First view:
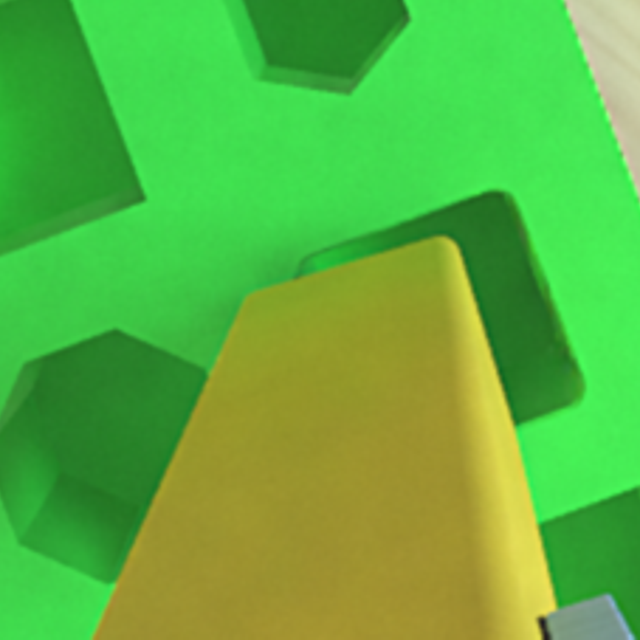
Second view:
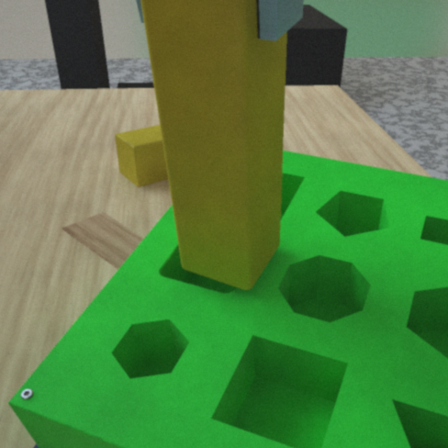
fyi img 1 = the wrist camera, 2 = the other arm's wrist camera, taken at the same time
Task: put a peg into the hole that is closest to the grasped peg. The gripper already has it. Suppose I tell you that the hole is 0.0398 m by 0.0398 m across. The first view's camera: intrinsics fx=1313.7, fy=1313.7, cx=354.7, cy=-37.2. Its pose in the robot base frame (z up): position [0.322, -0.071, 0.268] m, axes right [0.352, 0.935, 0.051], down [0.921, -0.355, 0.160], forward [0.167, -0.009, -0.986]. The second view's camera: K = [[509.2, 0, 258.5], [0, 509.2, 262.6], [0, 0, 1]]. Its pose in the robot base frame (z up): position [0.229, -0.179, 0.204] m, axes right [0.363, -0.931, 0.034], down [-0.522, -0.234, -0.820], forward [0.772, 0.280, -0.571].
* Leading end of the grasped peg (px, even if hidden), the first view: (378, 370)
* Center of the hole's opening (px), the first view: (439, 333)
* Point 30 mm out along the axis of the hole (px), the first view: (450, 390)
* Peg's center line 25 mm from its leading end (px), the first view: (375, 424)
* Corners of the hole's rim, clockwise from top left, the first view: (290, 265), (507, 184), (589, 400), (372, 481)
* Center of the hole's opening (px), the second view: (210, 257)
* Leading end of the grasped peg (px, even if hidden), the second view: (231, 255)
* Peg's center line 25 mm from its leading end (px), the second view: (229, 217)
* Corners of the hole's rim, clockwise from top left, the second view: (193, 225), (260, 241), (230, 294), (157, 274)
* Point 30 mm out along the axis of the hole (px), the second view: (204, 211)
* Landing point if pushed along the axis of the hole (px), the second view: (232, 261)
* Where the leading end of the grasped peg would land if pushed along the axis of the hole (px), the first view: (377, 363)
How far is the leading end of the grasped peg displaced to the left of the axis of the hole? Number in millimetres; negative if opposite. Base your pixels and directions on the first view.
11.2
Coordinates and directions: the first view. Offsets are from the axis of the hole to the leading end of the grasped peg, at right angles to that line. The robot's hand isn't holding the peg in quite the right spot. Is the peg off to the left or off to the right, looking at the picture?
It's off to the left.
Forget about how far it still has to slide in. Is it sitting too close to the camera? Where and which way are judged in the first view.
No
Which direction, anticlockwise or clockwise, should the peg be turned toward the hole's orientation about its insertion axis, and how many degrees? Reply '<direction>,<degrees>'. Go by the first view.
anticlockwise,3.5
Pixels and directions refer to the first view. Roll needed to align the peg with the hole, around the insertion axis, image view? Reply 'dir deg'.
ccw 3.5
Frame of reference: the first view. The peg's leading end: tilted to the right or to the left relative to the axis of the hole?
Right
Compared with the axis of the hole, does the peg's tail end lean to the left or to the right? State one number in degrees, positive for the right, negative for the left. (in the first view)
-1.5
